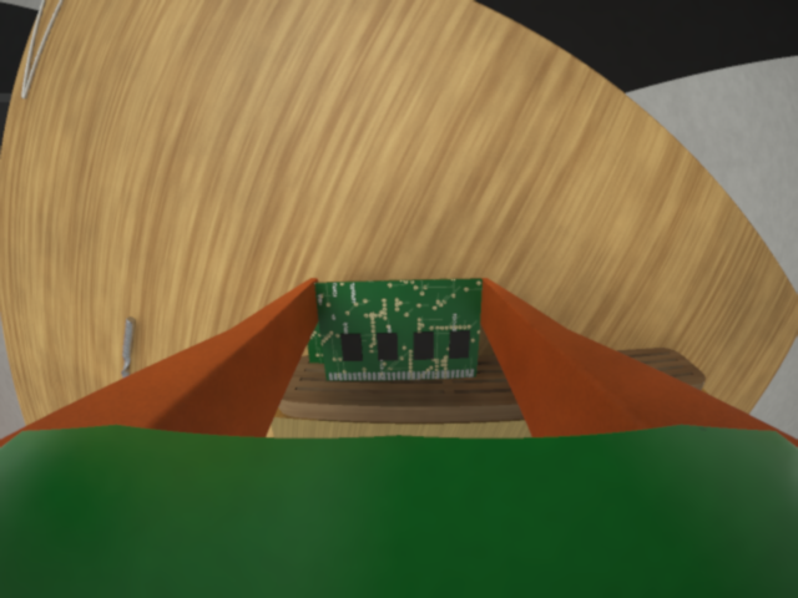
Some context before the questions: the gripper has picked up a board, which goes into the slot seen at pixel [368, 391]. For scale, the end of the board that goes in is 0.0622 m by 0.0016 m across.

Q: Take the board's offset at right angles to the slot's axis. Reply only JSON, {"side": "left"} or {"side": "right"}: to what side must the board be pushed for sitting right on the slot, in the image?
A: {"side": "left"}
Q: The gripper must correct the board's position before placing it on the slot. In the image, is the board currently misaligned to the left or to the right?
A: To the right
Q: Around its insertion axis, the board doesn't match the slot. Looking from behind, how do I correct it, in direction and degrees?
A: Clockwise by 2°
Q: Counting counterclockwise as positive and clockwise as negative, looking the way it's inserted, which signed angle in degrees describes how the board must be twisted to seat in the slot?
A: -2°
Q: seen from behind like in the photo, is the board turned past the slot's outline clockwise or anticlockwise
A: anticlockwise
